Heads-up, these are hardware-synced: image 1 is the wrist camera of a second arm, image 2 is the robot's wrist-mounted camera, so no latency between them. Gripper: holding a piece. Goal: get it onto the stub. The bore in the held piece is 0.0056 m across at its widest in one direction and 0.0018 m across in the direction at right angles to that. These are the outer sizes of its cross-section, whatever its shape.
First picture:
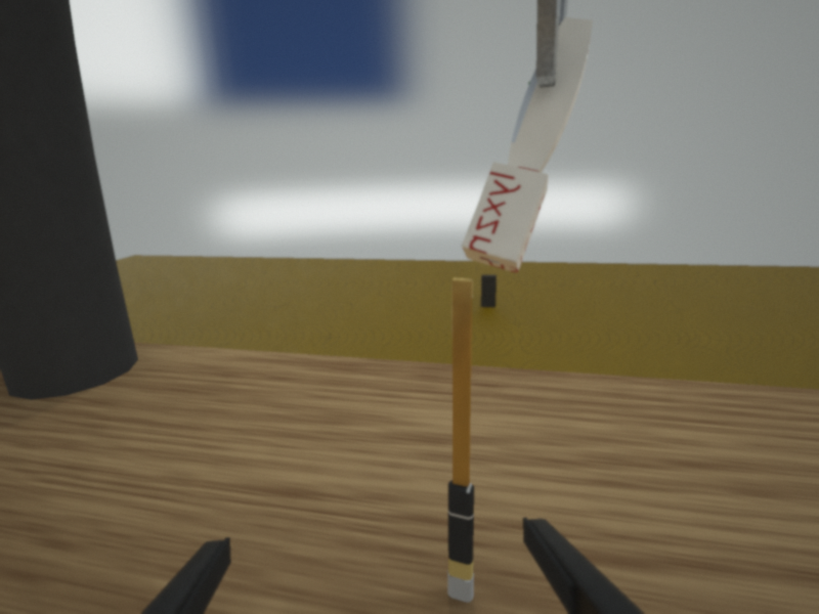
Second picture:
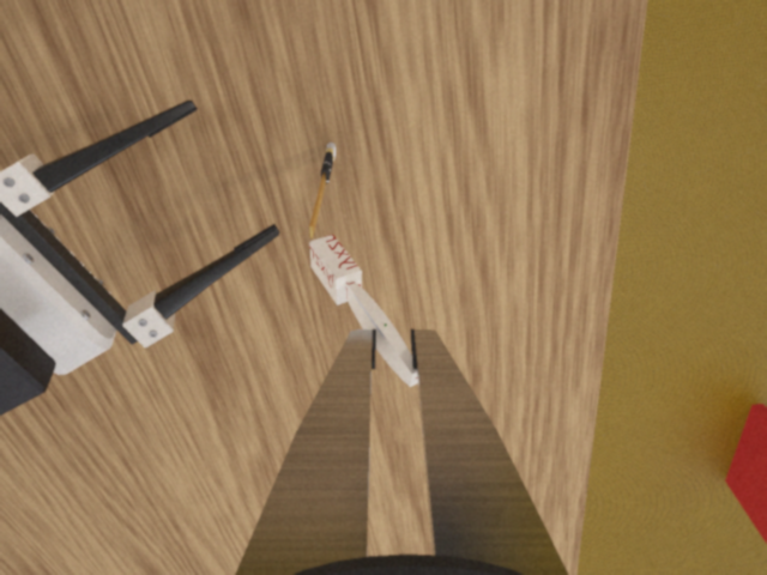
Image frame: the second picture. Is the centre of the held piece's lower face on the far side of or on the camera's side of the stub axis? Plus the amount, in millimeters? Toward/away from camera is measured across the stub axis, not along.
Far side, 5 mm

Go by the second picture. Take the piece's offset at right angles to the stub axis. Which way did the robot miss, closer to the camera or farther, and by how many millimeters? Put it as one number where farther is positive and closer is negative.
+5 mm

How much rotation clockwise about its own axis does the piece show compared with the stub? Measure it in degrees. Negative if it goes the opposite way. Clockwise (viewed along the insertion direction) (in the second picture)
0

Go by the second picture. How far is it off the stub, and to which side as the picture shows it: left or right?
6 mm to the right

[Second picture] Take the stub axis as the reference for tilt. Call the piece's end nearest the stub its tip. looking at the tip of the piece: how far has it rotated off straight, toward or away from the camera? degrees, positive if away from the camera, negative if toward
-6°

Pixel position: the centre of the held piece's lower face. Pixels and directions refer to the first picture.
(489, 260)

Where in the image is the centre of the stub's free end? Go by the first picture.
(462, 278)

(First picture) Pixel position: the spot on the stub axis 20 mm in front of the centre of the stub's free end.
(462, 199)

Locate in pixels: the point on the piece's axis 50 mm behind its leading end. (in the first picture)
(553, 89)

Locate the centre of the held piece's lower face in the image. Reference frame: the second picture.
(322, 250)

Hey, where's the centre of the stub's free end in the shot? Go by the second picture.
(310, 233)

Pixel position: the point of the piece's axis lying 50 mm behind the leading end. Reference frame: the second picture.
(383, 335)

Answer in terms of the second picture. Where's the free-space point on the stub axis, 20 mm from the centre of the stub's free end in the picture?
(304, 256)

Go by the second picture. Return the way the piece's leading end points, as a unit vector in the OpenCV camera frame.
[-0.50, -0.64, 0.58]

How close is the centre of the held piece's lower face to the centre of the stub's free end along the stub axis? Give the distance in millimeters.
4 mm

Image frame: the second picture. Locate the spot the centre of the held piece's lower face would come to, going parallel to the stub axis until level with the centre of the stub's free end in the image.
(323, 246)

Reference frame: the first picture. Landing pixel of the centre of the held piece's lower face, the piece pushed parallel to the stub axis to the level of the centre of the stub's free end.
(489, 275)
